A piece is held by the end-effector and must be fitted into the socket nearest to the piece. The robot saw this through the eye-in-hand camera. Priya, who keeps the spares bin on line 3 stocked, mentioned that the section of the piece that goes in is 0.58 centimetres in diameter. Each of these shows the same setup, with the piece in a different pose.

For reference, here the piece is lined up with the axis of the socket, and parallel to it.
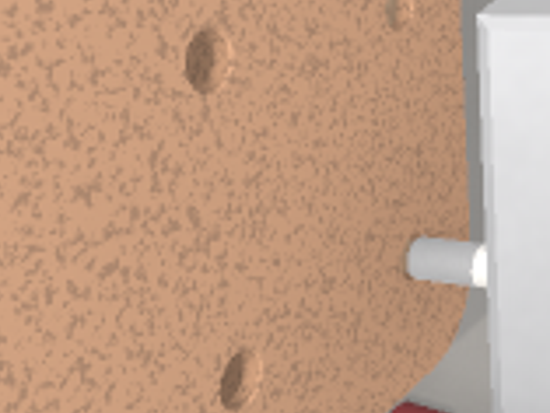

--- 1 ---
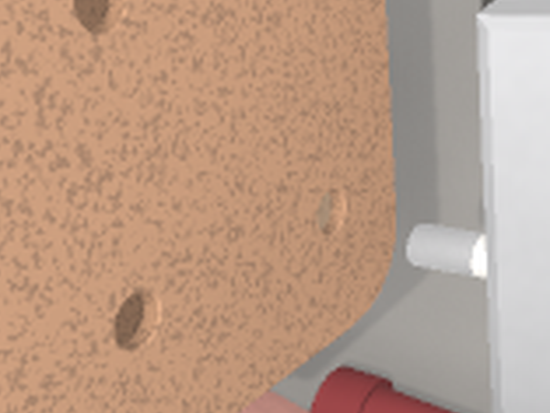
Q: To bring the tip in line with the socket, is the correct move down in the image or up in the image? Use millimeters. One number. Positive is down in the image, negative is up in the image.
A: -2.8
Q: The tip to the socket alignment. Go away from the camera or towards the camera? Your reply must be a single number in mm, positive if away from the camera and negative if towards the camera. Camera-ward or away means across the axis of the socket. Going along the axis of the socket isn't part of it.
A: -1.4
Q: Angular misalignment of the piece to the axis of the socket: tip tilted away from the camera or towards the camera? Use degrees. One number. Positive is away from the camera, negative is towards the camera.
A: -1

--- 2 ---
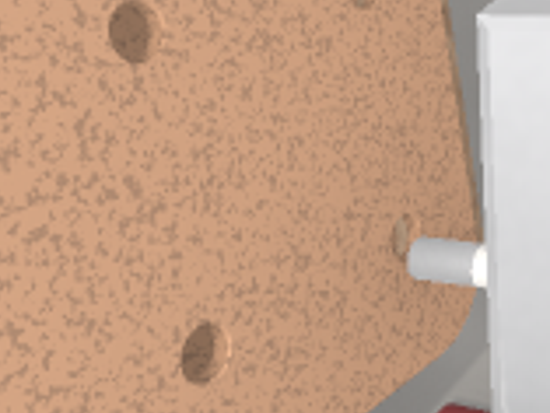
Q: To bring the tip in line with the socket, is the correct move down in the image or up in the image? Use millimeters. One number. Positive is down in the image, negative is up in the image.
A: -2.6
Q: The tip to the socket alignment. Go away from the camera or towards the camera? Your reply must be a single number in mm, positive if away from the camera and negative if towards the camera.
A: -1.8
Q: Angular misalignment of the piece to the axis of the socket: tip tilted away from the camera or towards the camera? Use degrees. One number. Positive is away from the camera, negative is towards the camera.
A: -7

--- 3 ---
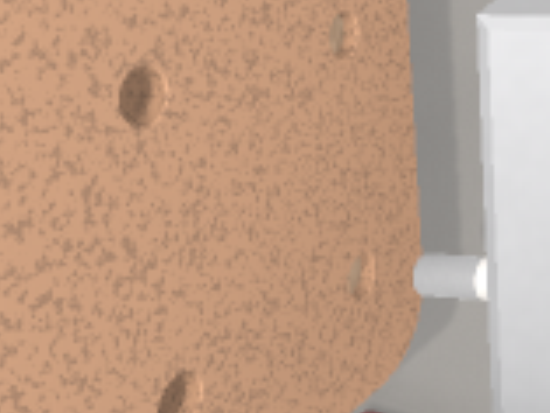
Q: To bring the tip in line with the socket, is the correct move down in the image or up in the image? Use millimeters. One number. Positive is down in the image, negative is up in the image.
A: 1.3
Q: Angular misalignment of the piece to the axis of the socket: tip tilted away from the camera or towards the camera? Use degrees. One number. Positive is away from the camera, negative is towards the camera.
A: 4

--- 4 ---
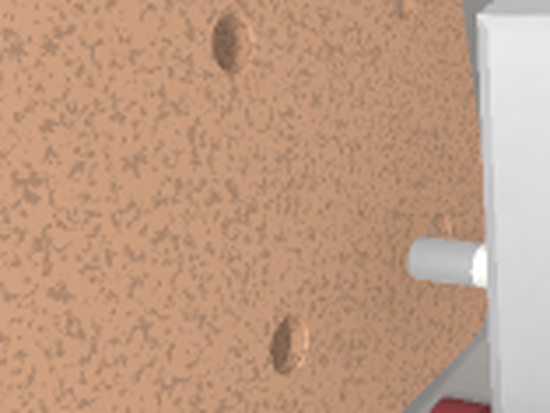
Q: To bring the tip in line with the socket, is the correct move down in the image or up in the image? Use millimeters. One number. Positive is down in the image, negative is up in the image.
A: -3.0
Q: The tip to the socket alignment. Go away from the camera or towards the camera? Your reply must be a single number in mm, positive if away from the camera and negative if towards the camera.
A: 6.9
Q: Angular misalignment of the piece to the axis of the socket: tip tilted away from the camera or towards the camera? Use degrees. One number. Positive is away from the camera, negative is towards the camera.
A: -1

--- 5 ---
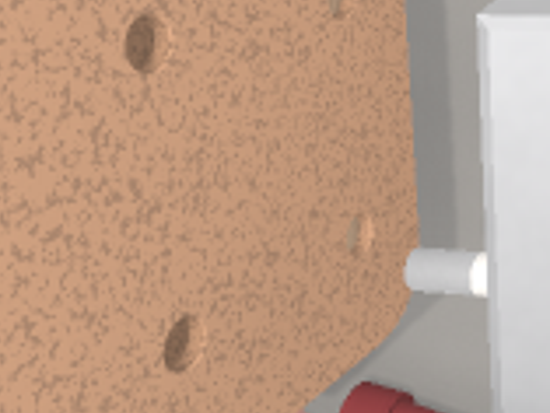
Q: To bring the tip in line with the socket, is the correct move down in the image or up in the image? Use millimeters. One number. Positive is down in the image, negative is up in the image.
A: -3.8
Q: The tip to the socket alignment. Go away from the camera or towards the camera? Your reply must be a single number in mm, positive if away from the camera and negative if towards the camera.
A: 5.2
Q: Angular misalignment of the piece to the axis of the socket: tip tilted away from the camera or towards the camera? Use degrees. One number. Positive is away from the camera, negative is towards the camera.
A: -1
